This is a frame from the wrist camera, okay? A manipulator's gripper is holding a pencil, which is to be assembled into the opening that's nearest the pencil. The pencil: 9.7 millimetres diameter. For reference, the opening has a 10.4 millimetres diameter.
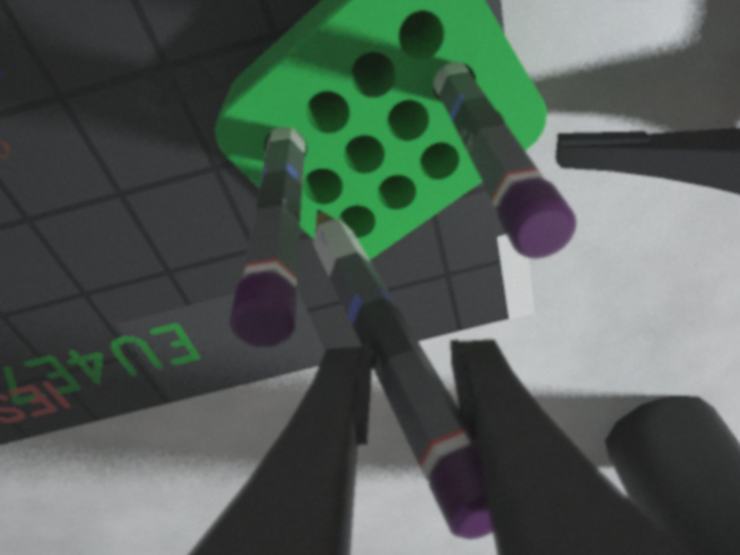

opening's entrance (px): (323, 186)
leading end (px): (318, 210)
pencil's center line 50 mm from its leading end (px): (384, 332)
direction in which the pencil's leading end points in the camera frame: [-0.35, -0.56, 0.75]
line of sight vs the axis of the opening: 27°
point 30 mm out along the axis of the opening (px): (323, 250)
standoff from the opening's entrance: 5.7 mm
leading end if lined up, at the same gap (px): (323, 197)
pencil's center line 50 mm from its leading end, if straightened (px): (316, 345)
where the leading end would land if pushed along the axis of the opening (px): (318, 200)
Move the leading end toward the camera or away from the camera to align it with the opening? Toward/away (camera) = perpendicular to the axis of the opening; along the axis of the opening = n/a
toward
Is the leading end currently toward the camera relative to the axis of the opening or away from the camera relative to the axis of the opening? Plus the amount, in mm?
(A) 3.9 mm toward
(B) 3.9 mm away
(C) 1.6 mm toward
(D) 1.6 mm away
B
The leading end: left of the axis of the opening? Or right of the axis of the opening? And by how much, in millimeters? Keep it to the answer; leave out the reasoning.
left, 1.2 mm
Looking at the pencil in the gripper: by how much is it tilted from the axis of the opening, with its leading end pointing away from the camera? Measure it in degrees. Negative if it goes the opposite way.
2
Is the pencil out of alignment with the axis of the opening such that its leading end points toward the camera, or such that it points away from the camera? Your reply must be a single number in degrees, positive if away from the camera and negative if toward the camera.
2
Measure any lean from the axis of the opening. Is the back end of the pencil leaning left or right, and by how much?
Right, 14°
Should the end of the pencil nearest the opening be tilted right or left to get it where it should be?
right
